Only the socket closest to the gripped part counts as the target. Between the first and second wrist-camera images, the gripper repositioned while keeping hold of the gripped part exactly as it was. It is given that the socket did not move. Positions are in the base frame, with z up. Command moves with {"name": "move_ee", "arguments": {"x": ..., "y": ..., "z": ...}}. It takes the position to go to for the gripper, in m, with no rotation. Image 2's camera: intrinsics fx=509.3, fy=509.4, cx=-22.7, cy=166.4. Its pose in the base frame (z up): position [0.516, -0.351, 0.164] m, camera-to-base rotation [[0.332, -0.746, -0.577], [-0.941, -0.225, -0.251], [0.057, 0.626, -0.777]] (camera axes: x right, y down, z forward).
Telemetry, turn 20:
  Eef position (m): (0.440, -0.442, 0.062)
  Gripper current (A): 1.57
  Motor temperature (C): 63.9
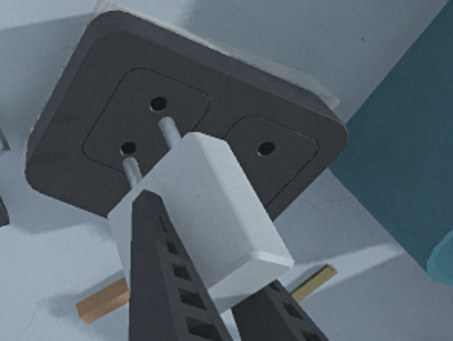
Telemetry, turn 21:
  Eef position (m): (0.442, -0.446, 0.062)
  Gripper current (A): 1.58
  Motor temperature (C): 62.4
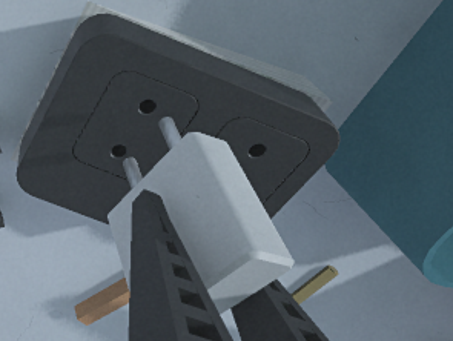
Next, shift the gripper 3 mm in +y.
{"name": "move_ee", "arguments": {"x": 0.442, "y": -0.443, "z": 0.062}}
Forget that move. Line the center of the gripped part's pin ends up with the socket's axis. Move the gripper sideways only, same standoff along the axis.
{"name": "move_ee", "arguments": {"x": 0.441, "y": -0.443, "z": 0.061}}
